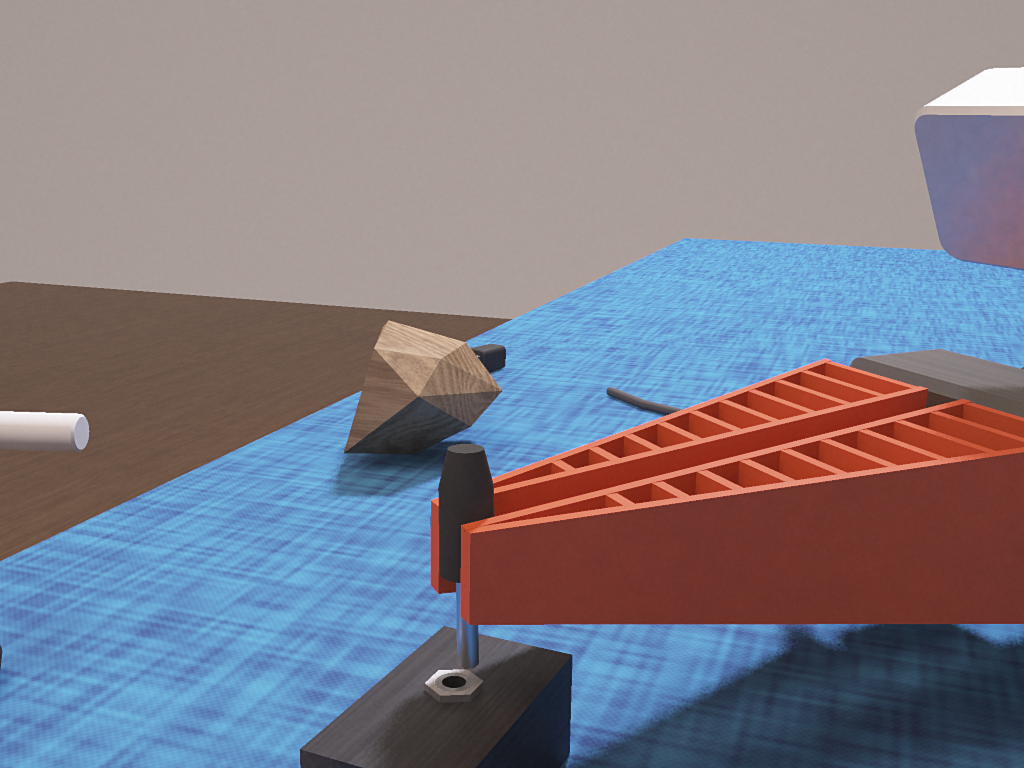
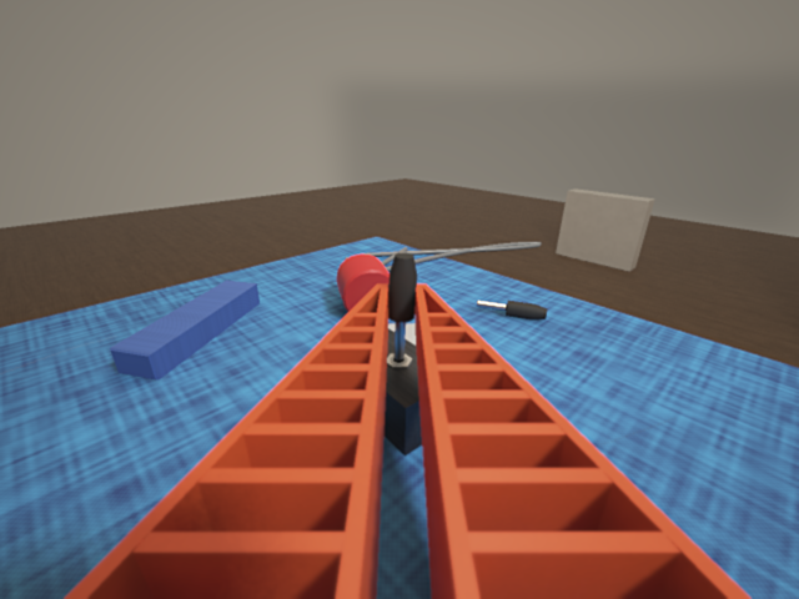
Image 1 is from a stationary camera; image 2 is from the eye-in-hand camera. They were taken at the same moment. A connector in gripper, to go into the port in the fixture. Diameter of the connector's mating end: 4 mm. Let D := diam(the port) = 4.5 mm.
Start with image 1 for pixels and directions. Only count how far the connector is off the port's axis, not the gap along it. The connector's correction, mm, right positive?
-2.5 mm
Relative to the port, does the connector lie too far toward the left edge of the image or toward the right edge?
It lies too far toward the right edge.
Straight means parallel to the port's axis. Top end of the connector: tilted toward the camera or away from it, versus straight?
Away
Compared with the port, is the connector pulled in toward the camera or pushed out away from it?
Pushed out
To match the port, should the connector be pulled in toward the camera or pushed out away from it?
Pulled in
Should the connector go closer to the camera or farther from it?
Closer
